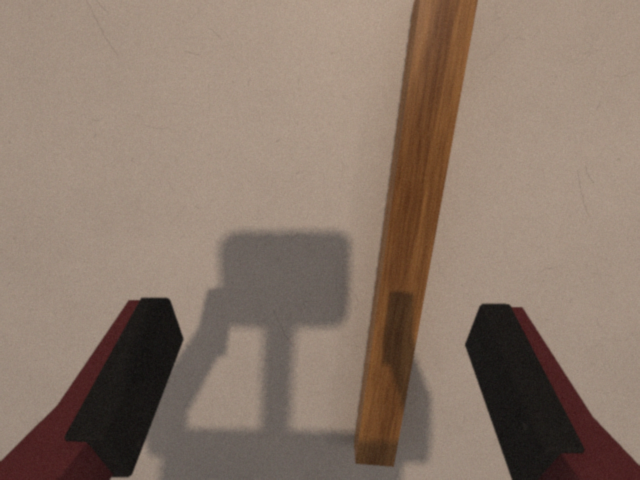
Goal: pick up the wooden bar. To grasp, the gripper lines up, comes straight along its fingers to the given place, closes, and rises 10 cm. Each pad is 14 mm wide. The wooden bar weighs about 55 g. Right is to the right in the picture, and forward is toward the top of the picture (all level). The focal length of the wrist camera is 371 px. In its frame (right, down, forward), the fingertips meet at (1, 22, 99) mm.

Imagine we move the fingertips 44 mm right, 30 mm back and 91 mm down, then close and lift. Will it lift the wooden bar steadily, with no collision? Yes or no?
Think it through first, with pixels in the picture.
Open fingertips: (335, 284) and (485, 286)
Their height above the table: 14 mm
Way in: clear.
The fingers overlap it by 3 mm from their tips.
Width at the pads: 24 mm
Once gripped, the pads press on it about 5° from head-on.
Weight: about 55 g
Center of mass: (402, 270)
The pads can hold that.
Answer: Yes
